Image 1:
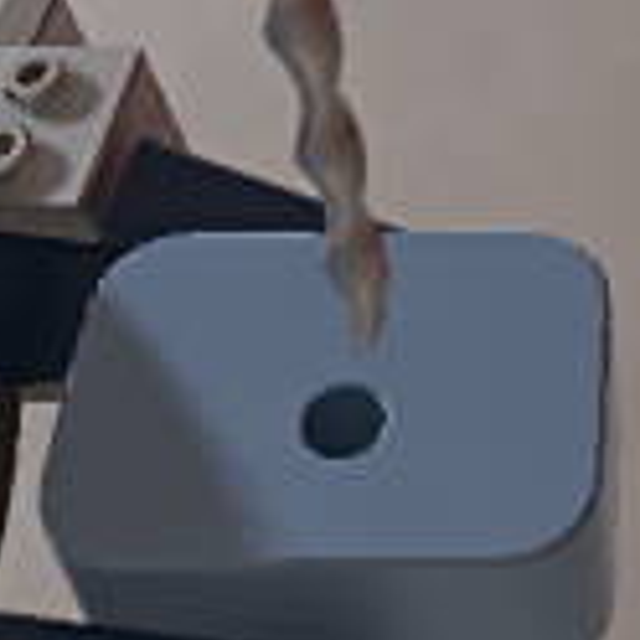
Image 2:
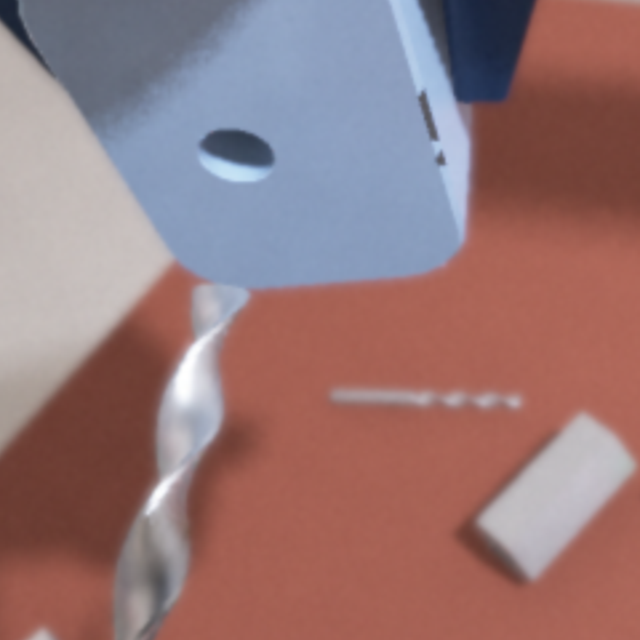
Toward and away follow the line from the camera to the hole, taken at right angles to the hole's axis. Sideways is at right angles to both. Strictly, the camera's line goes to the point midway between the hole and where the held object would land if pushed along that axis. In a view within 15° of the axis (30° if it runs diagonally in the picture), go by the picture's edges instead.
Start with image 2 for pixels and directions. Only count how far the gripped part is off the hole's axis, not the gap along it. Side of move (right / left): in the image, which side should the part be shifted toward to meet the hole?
Left
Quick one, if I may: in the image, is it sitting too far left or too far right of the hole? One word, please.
right
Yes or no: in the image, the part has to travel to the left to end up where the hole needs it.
Yes
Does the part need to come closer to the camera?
Yes.
